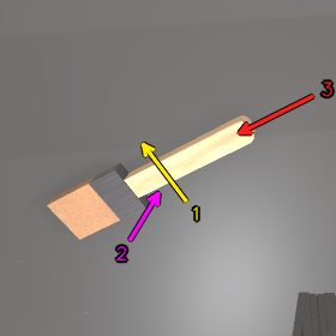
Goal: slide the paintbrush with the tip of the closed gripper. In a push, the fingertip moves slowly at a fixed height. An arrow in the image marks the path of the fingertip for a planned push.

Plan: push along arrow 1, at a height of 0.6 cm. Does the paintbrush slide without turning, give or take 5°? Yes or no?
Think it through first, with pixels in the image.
The push goes from [185, 200] to [143, 144].
In the image, it goes mostly up.
The center of mass is at [137, 183].
The push's line passes right of the center of mass.
Pushing up, right of the center of mass, turns it counterclockwise.
Answer: No
